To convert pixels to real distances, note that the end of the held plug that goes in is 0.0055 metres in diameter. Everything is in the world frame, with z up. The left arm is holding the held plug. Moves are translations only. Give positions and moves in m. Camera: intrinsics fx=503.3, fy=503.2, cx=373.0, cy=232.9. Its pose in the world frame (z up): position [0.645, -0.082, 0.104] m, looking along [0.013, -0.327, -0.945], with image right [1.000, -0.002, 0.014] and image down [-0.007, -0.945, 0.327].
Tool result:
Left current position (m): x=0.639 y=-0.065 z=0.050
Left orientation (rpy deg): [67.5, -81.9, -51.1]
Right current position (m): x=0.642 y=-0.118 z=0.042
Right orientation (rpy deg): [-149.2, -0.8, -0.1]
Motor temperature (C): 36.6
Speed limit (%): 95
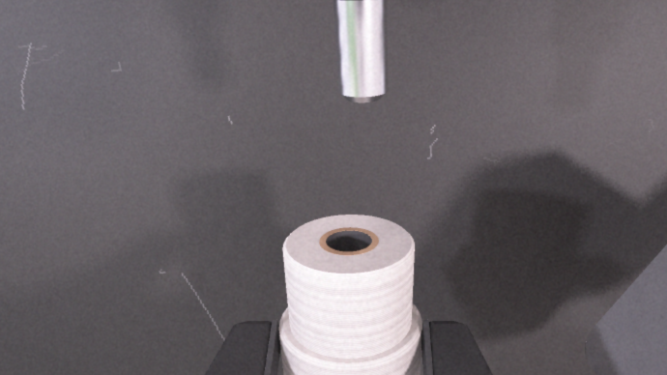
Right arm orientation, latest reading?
[-149.2, -0.8, -0.1]

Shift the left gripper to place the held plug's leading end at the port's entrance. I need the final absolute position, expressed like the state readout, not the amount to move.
x=0.637 y=-0.083 z=0.048

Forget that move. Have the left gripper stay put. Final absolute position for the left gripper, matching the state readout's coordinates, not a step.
x=0.639 y=-0.065 z=0.050
